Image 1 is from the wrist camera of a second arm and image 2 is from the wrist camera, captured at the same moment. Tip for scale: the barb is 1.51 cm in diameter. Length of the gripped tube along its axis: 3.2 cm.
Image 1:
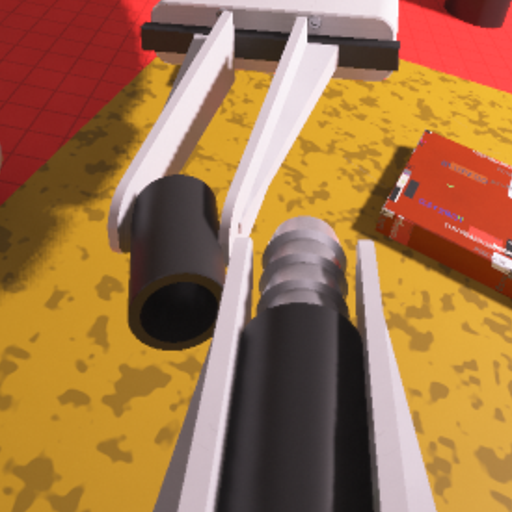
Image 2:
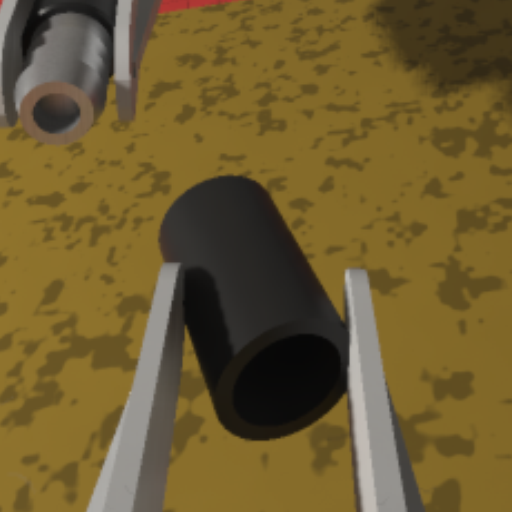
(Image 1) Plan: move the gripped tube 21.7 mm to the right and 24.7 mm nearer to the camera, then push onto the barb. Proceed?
No. Tilt the gripped tube's back end 13° to the right and 3° nearer to the camera, pivoting on its leading end. Then make that move, and slide it straight on.
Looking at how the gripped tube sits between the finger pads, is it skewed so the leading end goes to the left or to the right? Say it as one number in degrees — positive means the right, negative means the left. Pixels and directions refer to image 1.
22
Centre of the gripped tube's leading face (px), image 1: (179, 312)
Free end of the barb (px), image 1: (305, 242)
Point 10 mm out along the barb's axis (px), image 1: (306, 205)
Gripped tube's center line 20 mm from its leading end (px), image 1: (176, 242)
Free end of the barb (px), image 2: (56, 113)
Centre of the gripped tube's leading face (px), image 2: (217, 226)
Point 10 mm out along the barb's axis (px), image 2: (48, 150)
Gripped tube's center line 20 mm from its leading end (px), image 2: (258, 315)
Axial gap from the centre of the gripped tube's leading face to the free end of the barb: 3.2 mm
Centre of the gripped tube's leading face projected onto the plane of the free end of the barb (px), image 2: (216, 213)
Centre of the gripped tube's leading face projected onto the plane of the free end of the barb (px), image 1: (176, 326)
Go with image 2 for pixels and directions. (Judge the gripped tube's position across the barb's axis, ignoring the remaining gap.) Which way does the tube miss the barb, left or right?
right
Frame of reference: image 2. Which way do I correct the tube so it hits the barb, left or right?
left
